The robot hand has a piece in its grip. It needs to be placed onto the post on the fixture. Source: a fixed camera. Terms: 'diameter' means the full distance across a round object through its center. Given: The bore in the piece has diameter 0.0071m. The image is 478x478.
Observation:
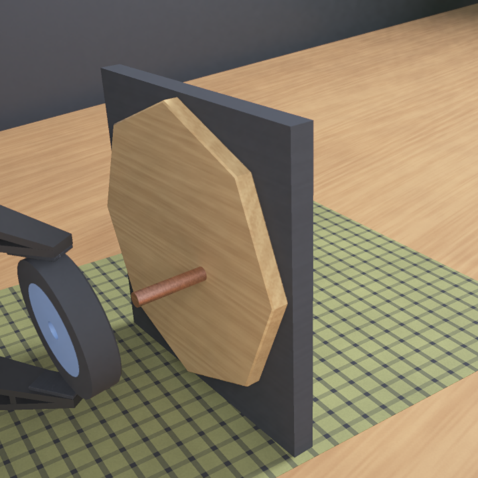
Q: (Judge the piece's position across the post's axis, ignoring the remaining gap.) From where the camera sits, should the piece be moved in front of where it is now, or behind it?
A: behind
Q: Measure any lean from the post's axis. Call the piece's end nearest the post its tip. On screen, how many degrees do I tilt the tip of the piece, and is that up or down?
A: 5°, down
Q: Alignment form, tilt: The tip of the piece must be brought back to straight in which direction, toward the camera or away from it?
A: The tip must be brought back 3° away from the camera.
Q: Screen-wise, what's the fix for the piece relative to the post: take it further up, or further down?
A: Take it further down on the screen.
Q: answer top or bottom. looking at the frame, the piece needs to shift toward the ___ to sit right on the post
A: bottom
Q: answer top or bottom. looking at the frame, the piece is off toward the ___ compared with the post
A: top
